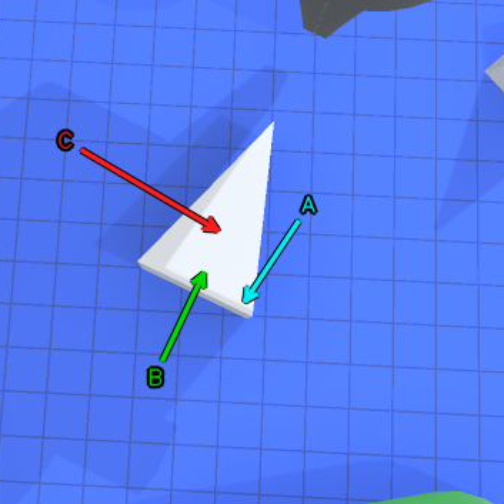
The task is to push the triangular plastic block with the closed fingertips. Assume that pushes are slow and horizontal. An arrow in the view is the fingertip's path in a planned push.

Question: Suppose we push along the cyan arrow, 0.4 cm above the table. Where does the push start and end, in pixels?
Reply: From (298, 221) to (245, 300)

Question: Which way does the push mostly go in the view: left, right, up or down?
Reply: down

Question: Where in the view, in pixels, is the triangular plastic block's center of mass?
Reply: (220, 236)

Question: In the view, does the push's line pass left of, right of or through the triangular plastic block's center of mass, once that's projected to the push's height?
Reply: Right of it

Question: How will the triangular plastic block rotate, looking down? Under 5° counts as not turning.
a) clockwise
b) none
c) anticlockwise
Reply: a
